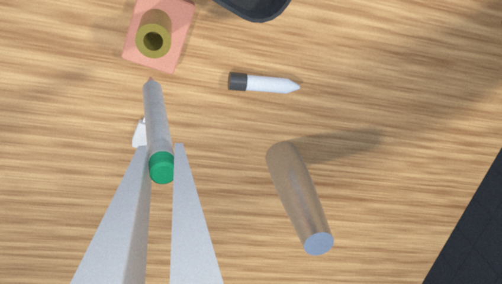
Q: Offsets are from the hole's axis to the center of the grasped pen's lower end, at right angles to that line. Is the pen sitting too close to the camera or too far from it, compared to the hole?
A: Too far

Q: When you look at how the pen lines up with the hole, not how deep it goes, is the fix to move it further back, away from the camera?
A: No

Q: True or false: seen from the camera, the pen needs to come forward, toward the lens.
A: True

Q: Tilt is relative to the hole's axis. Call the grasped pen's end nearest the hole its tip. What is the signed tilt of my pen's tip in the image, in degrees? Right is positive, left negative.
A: -6°
